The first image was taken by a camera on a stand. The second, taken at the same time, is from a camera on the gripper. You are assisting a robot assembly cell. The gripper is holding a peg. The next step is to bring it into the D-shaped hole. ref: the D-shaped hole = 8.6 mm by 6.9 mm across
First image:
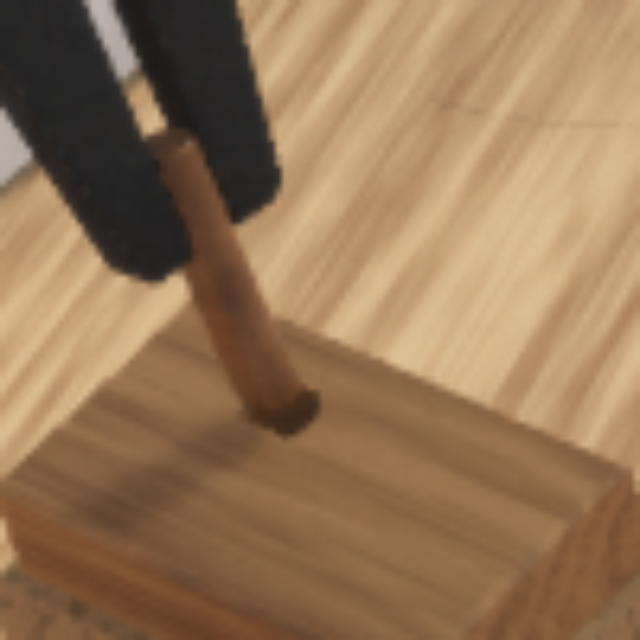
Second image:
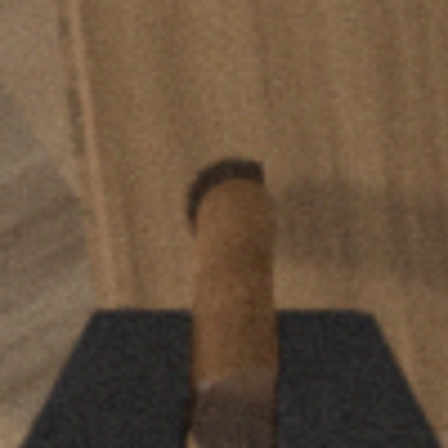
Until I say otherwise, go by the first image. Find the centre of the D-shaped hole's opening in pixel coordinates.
(279, 411)
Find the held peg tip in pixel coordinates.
(269, 397)
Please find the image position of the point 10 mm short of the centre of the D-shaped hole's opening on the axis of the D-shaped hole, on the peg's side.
(256, 343)
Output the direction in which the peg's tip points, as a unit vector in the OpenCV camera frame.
[0.37, 0.74, 0.56]
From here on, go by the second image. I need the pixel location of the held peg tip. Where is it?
(242, 219)
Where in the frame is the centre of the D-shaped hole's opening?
(238, 208)
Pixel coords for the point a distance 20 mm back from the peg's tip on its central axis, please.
(243, 331)
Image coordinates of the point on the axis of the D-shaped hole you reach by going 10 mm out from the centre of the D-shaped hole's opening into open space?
(242, 231)
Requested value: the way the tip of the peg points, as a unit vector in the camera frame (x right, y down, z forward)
[0.00, -0.33, 0.94]
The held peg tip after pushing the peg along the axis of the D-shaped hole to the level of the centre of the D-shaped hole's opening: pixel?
(241, 214)
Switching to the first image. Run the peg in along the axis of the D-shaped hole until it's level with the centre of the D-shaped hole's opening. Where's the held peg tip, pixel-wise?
(274, 411)
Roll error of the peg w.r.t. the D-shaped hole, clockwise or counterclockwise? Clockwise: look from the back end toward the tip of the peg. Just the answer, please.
Clockwise
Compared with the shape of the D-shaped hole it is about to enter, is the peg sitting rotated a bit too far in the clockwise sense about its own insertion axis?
Yes
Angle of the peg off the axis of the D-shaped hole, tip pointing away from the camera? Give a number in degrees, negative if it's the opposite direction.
-12
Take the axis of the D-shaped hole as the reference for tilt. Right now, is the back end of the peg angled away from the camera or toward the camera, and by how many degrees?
Away from the camera, 12 degrees
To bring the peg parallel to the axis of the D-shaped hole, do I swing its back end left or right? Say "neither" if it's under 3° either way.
Right
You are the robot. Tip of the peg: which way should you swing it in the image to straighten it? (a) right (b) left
b
